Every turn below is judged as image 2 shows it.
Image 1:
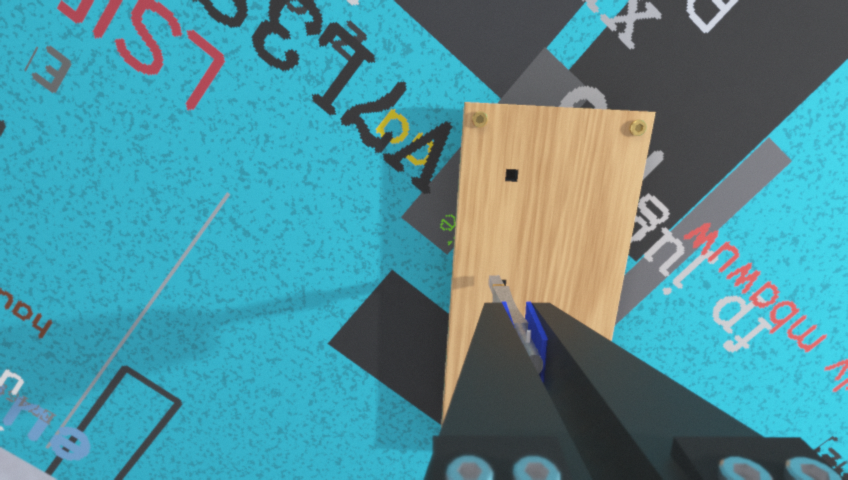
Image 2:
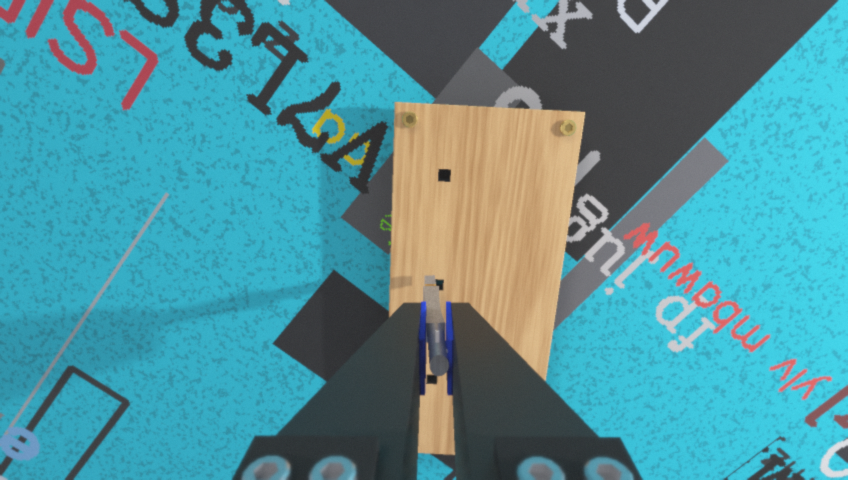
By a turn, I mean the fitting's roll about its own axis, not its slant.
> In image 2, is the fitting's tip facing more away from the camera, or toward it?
Away
